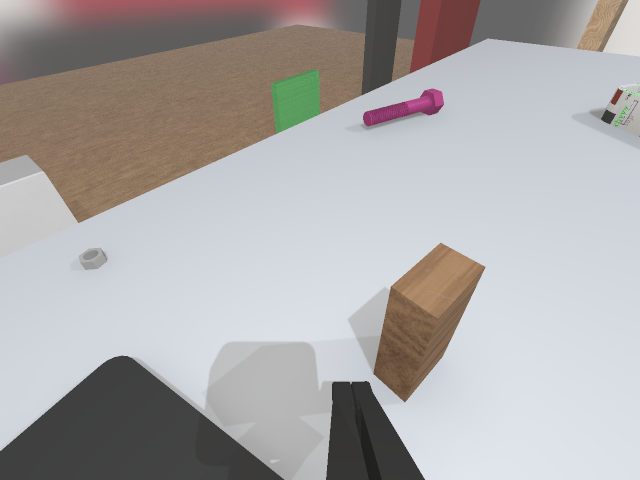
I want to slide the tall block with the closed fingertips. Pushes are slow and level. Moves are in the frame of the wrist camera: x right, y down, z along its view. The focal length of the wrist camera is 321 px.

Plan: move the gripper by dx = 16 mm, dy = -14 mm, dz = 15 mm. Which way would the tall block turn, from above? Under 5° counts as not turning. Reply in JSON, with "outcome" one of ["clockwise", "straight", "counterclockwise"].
{"outcome": "clockwise"}
